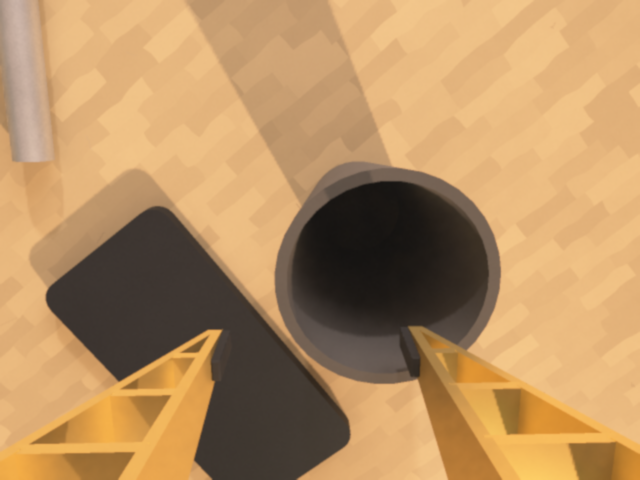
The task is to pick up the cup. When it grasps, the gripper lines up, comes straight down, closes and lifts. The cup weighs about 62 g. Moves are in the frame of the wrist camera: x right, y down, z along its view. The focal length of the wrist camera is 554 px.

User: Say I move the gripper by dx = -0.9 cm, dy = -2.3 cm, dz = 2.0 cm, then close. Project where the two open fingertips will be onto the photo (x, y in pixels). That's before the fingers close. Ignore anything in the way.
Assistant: (213, 256) and (362, 253)

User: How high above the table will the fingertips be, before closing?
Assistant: 8.9 cm

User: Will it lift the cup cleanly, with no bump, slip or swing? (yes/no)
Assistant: yes
